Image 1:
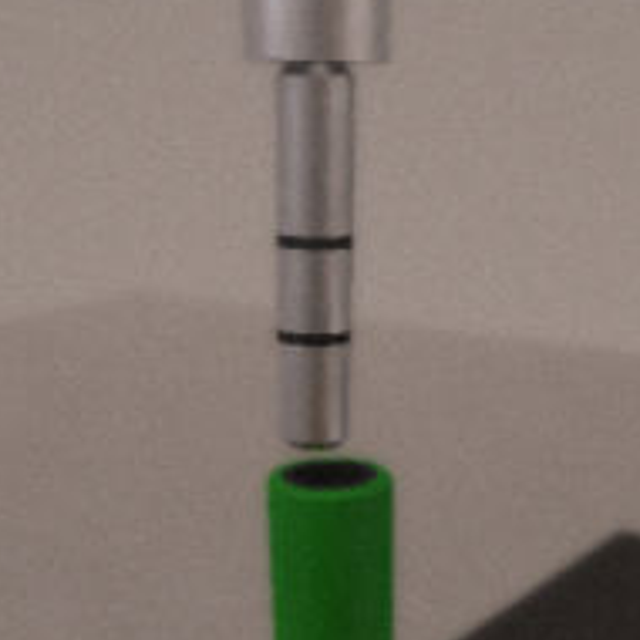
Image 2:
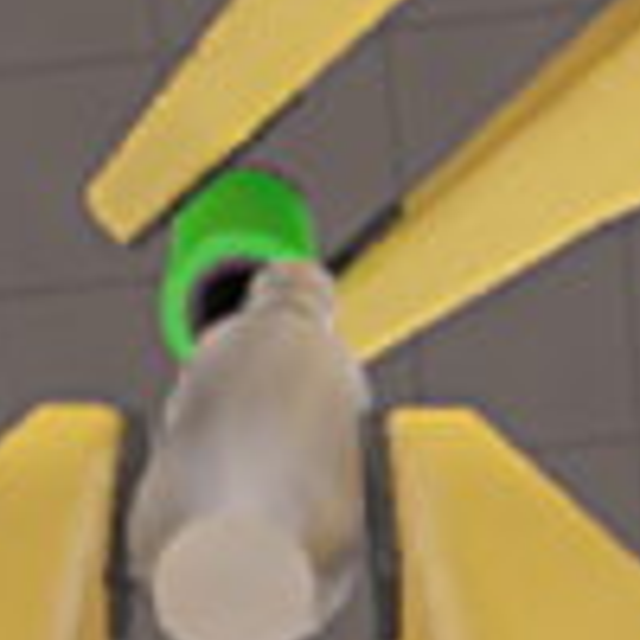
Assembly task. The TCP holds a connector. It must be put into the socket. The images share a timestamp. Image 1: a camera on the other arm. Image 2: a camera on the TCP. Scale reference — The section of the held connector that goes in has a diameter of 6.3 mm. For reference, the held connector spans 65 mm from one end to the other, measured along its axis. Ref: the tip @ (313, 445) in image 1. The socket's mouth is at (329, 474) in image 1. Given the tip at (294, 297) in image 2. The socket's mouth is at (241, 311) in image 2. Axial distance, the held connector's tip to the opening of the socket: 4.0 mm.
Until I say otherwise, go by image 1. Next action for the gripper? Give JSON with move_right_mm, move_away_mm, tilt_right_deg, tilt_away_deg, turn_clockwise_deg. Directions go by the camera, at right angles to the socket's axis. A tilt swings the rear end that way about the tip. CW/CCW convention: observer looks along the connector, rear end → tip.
{"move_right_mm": 1.3, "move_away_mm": 4.1, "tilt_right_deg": -2, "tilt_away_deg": -3, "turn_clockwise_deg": 0}
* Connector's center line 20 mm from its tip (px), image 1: (315, 200)
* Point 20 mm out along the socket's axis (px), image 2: (240, 373)
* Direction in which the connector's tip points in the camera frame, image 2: [0.05, -0.27, 0.96]
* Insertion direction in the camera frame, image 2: [-0.01, -0.26, 0.97]
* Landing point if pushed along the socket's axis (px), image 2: (293, 287)
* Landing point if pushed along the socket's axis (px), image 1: (315, 489)

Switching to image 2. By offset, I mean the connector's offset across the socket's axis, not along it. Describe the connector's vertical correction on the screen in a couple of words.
Move it down
